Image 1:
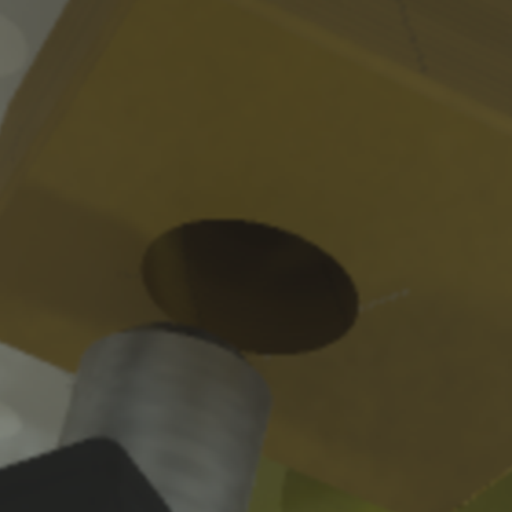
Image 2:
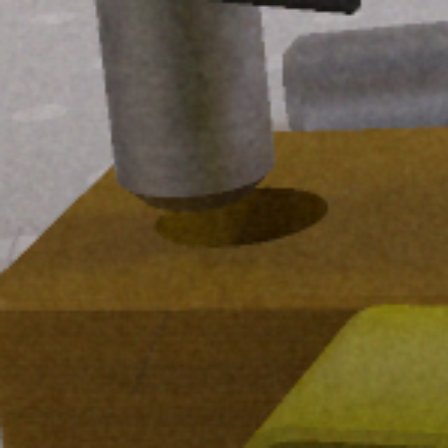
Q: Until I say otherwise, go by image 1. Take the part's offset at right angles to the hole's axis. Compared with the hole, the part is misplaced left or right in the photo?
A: Left
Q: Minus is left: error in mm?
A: -3.0 mm
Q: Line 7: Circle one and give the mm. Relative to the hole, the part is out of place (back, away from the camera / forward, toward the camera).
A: Back, away from the camera, 4.2 mm
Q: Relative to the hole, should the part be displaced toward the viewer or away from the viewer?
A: Toward the viewer
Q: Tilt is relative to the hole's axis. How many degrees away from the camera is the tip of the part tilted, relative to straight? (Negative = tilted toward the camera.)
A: -2°
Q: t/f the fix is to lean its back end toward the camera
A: true
